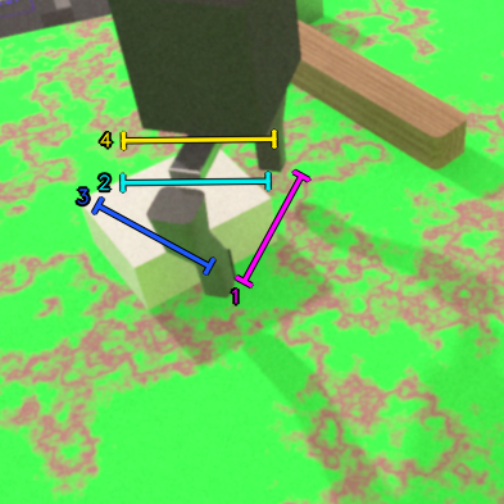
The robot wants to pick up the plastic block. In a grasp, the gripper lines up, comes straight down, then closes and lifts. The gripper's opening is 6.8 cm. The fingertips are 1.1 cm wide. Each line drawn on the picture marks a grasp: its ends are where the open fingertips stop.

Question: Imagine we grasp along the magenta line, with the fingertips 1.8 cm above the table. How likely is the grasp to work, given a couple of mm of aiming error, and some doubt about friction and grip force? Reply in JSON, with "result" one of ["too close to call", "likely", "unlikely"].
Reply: {"result": "unlikely"}
